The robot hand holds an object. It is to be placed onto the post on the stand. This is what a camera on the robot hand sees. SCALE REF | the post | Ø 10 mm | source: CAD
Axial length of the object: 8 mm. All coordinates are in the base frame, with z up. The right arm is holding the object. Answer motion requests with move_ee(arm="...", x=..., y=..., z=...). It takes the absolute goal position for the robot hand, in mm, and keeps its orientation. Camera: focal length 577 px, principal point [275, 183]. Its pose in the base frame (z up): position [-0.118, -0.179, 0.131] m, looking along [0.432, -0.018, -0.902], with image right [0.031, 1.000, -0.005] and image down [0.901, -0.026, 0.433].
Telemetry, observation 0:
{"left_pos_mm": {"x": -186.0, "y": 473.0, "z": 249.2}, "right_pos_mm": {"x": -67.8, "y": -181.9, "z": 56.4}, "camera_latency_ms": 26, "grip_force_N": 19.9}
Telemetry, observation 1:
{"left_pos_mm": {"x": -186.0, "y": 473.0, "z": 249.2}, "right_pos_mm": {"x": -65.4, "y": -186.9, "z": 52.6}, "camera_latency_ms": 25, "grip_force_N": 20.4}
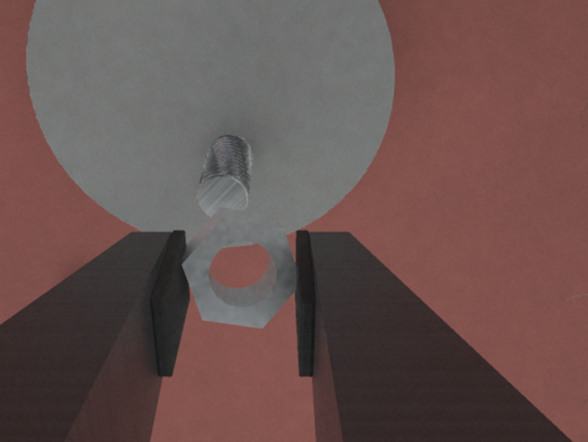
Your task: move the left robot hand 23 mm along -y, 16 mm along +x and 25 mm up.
move_ee(arm="left", x=-170.0, y=450.0, z=274.2)
